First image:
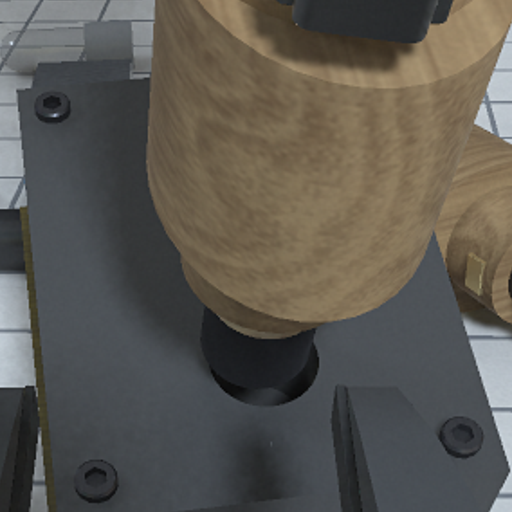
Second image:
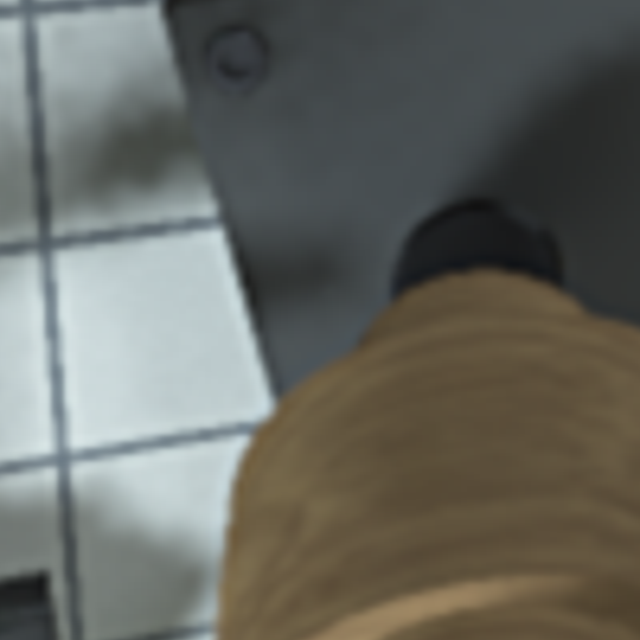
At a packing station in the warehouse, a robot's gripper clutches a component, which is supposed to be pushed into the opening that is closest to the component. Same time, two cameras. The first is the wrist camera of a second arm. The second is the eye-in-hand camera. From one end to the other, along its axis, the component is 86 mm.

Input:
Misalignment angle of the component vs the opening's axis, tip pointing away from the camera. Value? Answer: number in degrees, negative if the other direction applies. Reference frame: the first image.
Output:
-1
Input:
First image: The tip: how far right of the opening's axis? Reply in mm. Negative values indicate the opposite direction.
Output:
-1.5
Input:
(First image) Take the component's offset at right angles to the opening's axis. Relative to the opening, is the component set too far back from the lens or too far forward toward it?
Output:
Too far forward toward the lens, 0.7 mm.
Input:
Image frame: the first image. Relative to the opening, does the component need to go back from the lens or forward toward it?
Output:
Back from the lens, 0.7 mm.
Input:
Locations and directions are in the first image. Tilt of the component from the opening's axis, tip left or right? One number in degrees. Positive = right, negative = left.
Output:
-3
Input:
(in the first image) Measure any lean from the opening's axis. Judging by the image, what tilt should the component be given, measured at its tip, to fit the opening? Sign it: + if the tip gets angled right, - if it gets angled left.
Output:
3°
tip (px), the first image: [254, 345]
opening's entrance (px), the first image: [263, 359]
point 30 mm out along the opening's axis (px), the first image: [280, 217]
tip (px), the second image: [474, 281]
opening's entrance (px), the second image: [479, 276]
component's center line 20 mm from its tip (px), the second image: [482, 400]
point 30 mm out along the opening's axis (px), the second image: [490, 439]
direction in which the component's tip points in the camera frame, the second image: [0.00, -0.55, 0.83]
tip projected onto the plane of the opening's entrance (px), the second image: [473, 261]
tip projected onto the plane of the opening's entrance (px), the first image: [252, 362]
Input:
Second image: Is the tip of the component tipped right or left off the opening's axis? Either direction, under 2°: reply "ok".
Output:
ok
